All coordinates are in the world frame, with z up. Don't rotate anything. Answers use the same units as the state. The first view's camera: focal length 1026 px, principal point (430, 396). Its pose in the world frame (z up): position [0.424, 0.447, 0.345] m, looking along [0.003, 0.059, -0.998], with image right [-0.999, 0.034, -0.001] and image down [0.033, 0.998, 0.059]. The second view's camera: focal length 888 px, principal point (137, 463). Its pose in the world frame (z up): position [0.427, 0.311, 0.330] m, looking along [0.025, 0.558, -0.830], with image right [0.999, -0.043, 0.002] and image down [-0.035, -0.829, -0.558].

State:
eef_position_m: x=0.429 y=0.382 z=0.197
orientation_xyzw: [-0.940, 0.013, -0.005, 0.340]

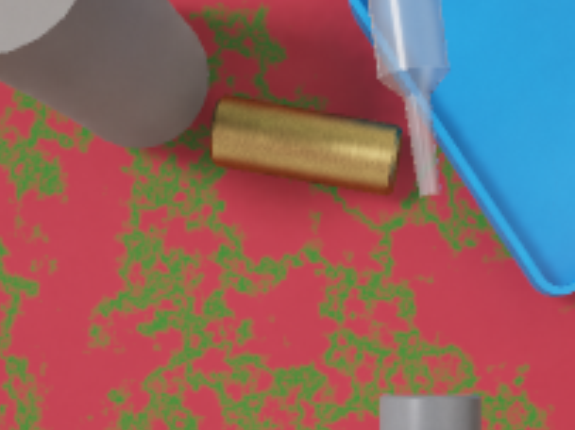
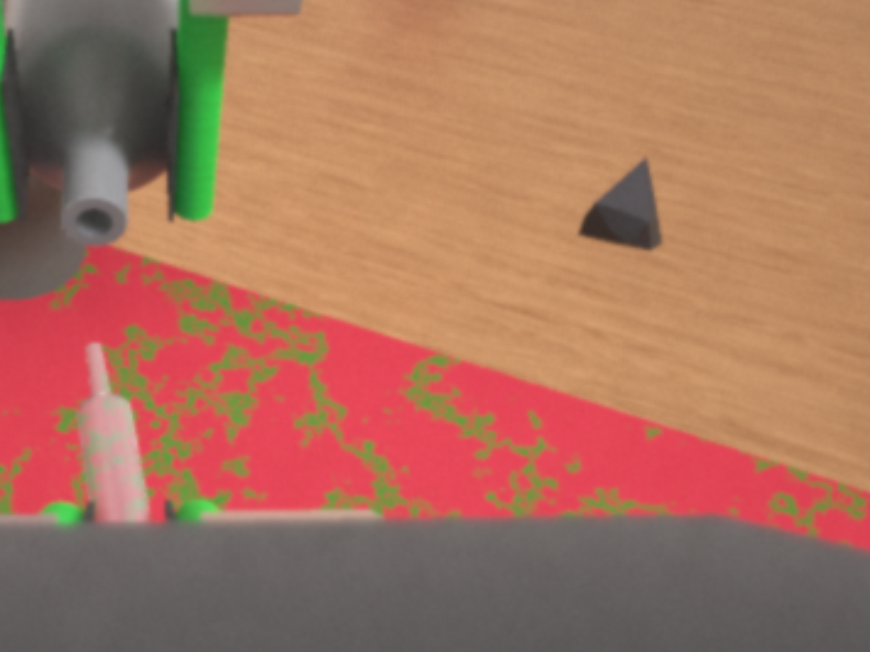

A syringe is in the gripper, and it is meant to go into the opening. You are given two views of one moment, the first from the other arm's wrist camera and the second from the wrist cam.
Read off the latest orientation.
[-0.940, 0.013, -0.005, 0.340]
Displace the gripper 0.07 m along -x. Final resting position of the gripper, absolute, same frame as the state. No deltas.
x=0.359 y=0.382 z=0.197
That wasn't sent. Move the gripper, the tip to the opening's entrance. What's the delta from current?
x=0.001 y=0.028 z=0.007
